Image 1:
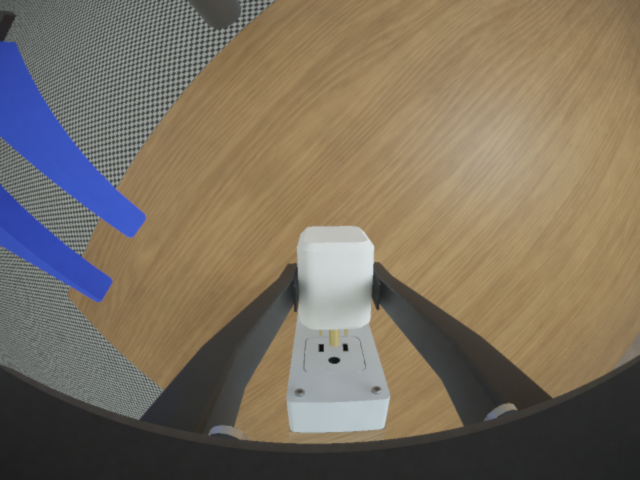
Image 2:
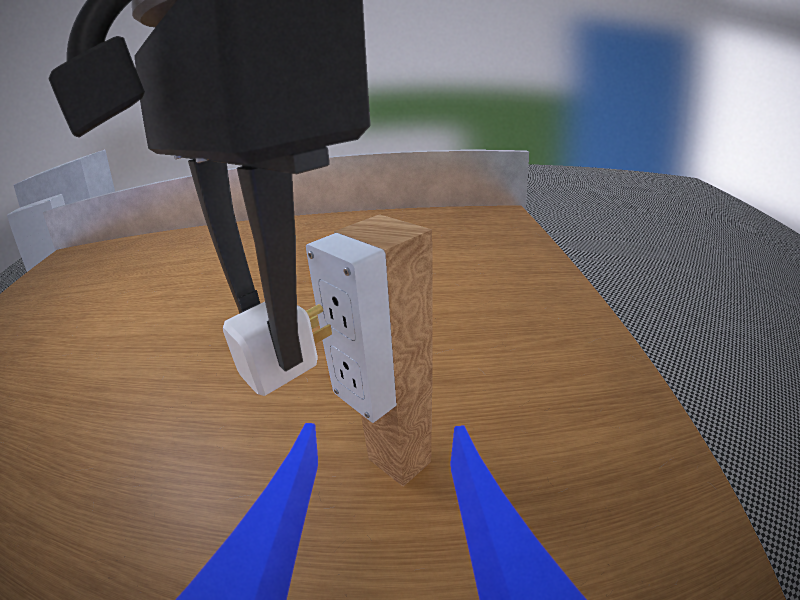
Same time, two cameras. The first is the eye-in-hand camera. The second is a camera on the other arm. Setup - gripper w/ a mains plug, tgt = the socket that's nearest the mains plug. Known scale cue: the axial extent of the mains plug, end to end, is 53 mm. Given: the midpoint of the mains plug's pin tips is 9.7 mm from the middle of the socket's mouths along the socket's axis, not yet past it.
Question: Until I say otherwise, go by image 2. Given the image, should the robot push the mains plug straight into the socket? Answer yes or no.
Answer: Yes. It's lined up and straight, so guide it straight in.
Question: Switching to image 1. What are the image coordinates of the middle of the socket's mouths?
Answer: (333, 353)
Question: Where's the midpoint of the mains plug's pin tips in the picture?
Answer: (333, 338)
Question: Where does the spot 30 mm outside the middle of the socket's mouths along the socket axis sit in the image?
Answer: (334, 301)
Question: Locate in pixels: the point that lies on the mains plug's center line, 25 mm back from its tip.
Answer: (334, 292)
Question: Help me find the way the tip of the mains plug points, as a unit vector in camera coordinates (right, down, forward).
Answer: [0.01, 0.97, 0.24]
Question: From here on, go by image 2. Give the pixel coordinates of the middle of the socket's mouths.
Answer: (336, 310)
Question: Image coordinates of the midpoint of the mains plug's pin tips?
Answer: (322, 316)
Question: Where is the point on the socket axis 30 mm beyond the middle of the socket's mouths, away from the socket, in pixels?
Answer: (292, 333)
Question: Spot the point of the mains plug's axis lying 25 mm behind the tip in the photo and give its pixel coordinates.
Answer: (284, 337)
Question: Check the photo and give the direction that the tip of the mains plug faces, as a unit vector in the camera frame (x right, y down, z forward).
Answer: [0.70, -0.40, 0.59]
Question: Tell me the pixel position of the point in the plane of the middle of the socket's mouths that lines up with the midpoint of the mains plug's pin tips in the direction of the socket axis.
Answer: (336, 309)
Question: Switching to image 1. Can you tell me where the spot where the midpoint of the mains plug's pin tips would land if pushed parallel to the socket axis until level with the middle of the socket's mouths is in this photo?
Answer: (333, 353)
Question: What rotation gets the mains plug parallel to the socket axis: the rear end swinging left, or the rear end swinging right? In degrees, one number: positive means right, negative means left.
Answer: 0
